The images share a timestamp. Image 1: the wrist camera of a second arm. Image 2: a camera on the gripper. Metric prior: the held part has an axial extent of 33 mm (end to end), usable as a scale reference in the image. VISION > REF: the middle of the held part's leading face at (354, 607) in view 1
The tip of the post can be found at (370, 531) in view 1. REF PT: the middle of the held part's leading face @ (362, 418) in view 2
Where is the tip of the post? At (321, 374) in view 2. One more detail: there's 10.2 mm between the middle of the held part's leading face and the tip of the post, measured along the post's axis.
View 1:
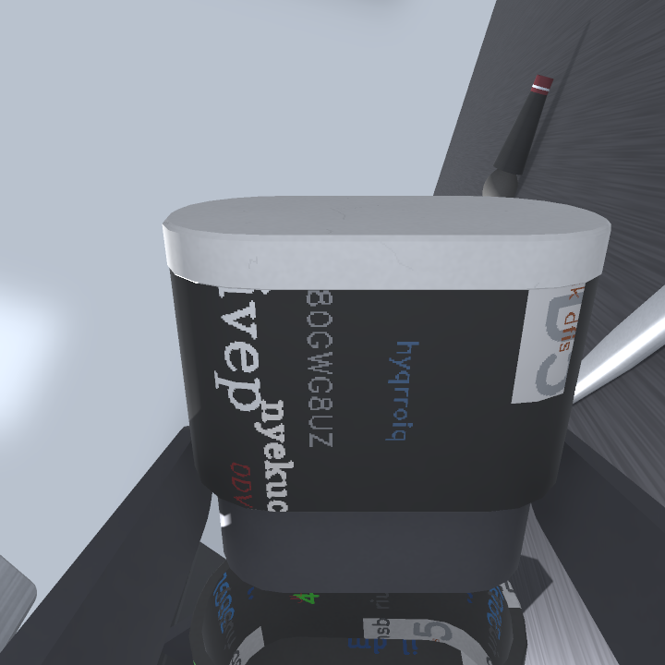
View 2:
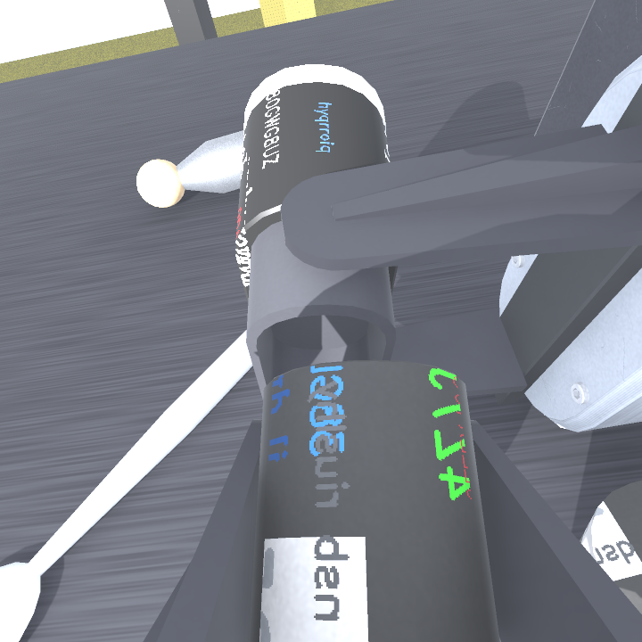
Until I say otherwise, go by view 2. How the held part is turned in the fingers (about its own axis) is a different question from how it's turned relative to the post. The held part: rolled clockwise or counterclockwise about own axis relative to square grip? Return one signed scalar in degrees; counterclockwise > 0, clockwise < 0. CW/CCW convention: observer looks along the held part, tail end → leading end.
4

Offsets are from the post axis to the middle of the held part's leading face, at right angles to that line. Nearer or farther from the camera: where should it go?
farther

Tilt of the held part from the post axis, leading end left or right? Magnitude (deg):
2° right

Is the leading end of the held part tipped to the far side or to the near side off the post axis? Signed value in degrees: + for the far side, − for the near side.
-4

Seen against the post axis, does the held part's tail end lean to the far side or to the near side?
Far side

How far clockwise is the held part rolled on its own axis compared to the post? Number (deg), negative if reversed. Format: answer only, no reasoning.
-4

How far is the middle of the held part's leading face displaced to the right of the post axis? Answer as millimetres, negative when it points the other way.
7.4

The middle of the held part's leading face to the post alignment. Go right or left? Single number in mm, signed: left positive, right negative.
7.4
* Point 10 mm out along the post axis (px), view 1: (368, 572)
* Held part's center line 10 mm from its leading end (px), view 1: (356, 644)
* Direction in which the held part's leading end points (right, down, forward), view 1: [-0.06, -0.91, -0.41]
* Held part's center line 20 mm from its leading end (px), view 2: (367, 538)
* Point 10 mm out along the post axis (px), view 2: (323, 423)
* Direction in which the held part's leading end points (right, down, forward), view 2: [0.00, -0.89, 0.45]
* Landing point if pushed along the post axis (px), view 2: (359, 367)
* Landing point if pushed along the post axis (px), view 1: (355, 563)

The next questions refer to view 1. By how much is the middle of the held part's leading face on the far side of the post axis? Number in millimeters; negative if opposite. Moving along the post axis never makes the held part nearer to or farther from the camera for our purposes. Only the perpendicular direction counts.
-7.5

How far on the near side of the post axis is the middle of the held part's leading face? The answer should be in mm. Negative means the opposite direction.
7.5
